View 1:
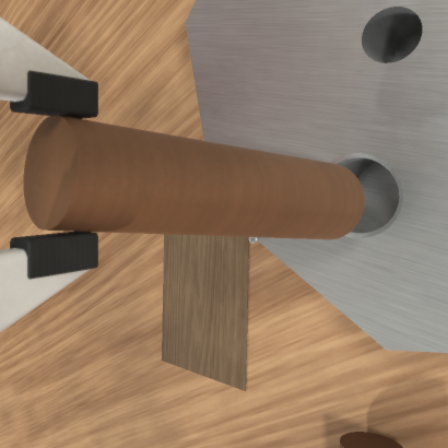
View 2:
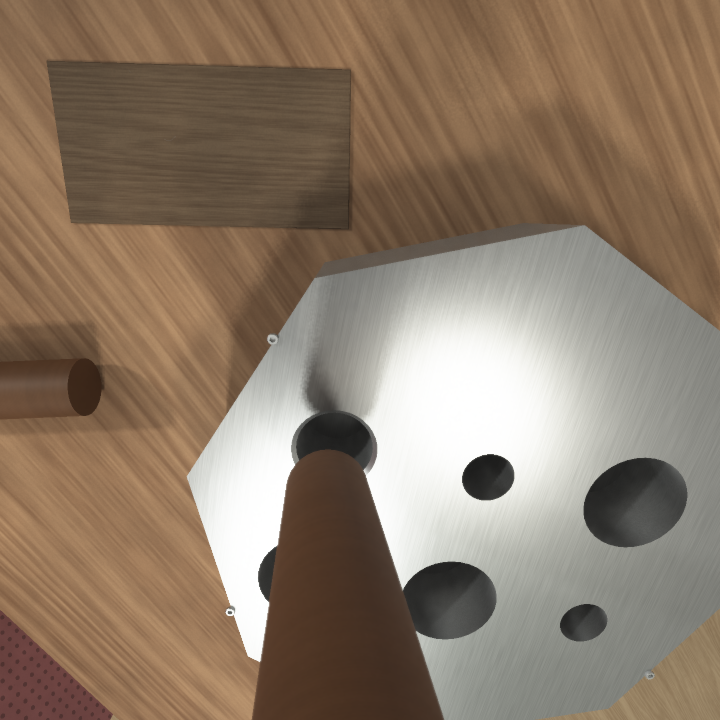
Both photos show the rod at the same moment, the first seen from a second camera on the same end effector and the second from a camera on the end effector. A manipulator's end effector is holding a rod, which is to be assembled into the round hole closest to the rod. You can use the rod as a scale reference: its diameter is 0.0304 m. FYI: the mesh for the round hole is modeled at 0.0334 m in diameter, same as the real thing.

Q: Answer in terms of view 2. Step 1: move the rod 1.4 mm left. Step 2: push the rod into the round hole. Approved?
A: No. That move goes the wrong way. Tilt the rod's back end 4° left and 11° away from the camera, pivoting on its tip. Move the rod 1.4 mm right. Then guide it straight in.
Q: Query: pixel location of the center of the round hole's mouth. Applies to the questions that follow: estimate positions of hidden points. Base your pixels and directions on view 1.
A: (355, 195)
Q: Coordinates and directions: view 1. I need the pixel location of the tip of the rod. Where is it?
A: (327, 201)
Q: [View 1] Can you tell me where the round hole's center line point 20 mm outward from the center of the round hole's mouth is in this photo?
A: (337, 196)
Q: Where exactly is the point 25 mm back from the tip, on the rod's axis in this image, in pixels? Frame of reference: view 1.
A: (287, 197)
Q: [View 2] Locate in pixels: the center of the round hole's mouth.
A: (334, 450)
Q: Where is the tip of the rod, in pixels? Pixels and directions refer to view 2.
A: (327, 489)
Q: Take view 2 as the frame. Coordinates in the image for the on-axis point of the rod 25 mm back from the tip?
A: (329, 519)
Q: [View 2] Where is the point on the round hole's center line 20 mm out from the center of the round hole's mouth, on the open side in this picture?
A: (332, 474)
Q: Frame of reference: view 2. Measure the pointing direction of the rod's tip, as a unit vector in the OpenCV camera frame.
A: [-0.10, -0.11, 0.99]
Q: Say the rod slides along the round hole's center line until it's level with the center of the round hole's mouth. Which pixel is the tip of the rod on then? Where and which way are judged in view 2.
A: (330, 450)
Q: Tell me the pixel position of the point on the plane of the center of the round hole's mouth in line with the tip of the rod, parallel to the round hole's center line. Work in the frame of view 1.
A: (356, 198)
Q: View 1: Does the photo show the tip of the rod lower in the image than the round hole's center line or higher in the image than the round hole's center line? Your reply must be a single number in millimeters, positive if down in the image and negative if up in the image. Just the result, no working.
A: 1.5
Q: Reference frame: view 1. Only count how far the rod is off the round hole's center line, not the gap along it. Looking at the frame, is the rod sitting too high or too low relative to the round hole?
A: Too low
